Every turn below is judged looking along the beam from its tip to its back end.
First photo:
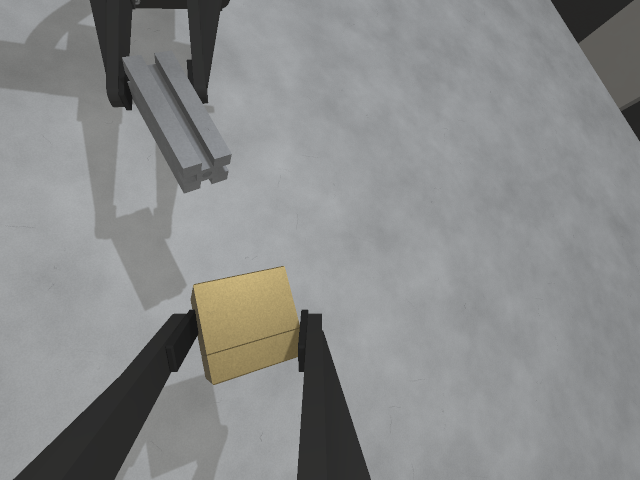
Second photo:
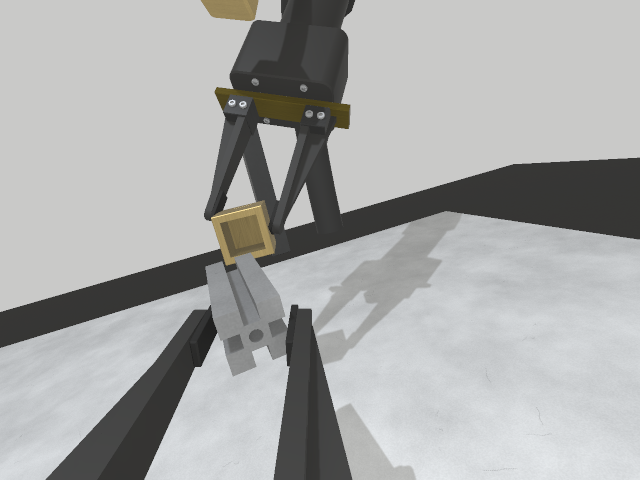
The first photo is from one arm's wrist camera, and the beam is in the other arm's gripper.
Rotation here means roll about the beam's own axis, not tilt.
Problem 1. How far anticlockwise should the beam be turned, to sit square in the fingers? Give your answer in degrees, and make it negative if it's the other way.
12

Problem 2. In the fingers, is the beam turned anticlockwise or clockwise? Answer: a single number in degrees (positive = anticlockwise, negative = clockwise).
-12
